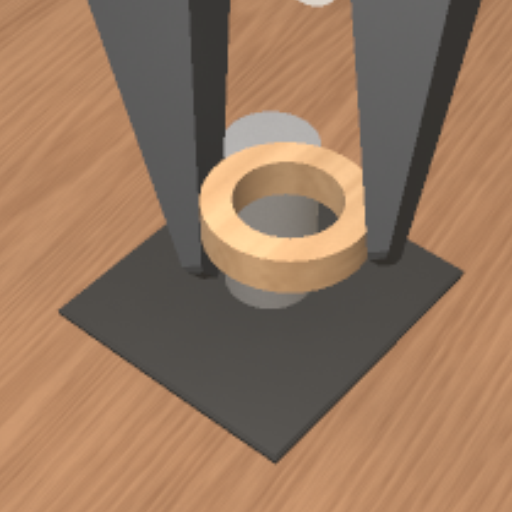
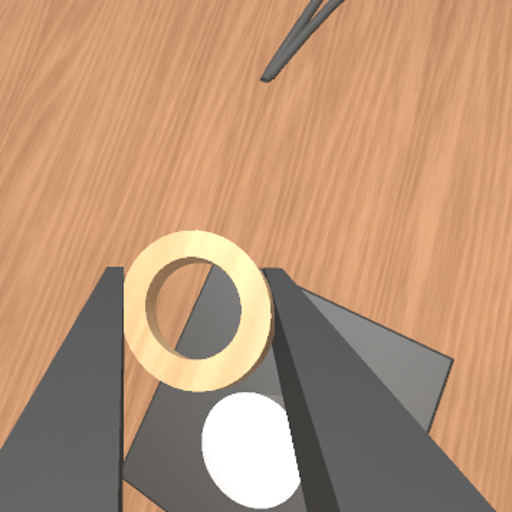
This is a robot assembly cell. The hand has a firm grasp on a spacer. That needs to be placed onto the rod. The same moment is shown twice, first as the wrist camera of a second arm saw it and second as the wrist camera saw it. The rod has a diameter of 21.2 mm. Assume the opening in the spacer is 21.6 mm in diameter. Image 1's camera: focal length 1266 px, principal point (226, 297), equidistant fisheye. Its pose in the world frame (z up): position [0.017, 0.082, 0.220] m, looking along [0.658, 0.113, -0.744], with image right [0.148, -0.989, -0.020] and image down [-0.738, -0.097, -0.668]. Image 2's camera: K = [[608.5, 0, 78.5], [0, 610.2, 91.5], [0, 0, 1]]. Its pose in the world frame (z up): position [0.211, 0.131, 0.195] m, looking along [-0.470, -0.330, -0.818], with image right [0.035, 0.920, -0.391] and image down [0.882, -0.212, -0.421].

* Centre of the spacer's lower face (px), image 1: (287, 231)
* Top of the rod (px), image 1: (270, 143)
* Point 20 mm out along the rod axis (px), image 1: (271, 68)
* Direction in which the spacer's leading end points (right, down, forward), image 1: [0.01, 0.69, 0.73]
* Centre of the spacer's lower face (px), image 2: (200, 310)
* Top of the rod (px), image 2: (251, 448)
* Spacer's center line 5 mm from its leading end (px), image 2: (195, 308)
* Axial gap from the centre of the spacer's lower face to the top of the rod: 2.4 mm
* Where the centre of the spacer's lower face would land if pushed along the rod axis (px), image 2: (202, 311)
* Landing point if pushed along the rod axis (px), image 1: (287, 239)
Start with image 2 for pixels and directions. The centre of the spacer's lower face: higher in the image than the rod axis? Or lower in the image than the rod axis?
Higher
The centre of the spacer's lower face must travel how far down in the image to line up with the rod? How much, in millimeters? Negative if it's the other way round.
+27.7
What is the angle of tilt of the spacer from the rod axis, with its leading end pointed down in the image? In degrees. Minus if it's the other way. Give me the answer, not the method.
-2
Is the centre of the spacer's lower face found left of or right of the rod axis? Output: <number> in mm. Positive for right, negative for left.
-7.7
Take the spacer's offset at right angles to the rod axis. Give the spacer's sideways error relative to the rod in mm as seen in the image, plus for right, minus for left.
-7.7 mm
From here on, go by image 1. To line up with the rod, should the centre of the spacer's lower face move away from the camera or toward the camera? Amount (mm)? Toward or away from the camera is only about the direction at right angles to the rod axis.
Away, 28.5 mm
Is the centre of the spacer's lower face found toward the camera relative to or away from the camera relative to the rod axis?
Toward
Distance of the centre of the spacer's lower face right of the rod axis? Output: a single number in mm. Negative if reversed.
+3.6
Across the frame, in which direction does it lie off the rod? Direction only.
right
